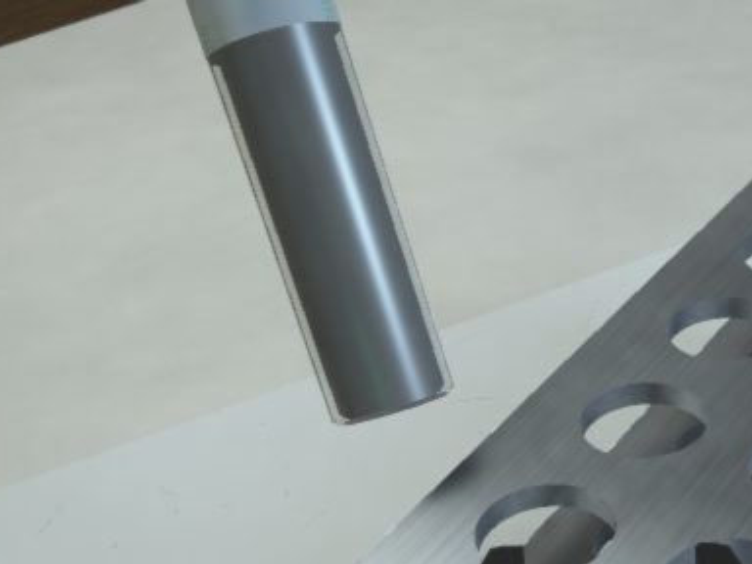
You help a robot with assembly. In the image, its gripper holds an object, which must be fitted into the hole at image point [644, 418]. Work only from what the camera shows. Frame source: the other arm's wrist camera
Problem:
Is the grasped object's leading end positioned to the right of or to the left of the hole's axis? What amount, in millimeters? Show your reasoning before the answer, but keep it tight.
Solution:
Bottom at (395, 408), hole at (644, 418)
Gap along the axis ≈ 9.5 mm
Pushed straight in, it lands at (405, 453)
Its miss has a component of 241.3 px to the left
Scale that way ≈ 5.65 px/mm
Offset = 241.3 / 5.65 = 42.7 mm
Answer: 42.7 mm left

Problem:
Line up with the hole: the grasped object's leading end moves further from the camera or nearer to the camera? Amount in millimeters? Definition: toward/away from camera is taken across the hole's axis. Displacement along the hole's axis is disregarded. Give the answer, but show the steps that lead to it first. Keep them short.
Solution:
Bottom at (395, 408), hole at (644, 418)
Gap along the axis ≈ 9.5 mm
Pushed straight in, it lands at (405, 453)
Its miss has a component of 1.4 px nearer to the camera
Scale that way ≈ 3.28 px/mm
Offset = 1.4 / 3.28 = 0.4 mm
Answer: 0.4 mm further

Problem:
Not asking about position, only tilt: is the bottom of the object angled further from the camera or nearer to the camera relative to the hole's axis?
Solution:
nearer

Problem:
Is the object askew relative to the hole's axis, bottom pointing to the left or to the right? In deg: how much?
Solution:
9 deg right

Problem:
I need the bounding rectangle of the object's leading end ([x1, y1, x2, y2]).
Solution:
[339, 391, 450, 426]

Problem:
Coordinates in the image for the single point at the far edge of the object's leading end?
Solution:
(403, 401)

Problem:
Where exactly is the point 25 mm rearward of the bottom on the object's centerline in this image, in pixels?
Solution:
(347, 263)

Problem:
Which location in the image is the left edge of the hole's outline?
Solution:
(580, 427)

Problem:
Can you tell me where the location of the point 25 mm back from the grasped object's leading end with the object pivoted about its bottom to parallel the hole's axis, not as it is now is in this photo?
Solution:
(365, 276)

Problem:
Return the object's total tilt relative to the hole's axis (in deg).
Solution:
29
